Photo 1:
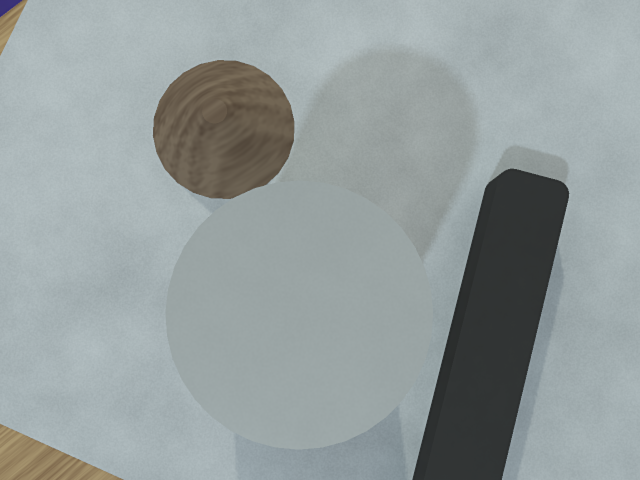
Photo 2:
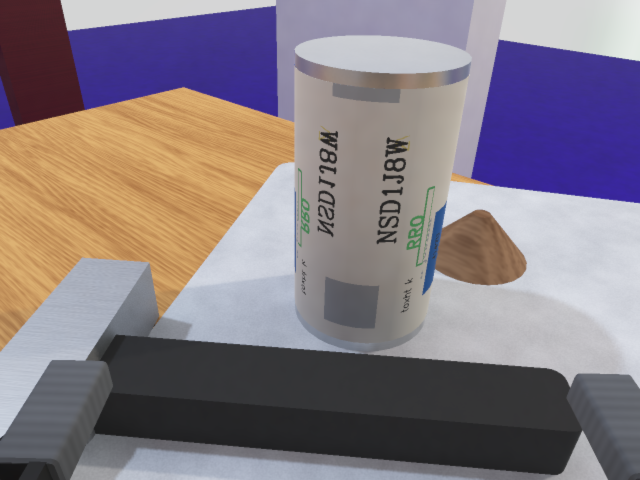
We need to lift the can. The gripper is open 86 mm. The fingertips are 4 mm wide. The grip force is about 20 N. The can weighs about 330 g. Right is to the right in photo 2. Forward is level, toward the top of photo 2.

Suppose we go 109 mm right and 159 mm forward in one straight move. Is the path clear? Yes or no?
No
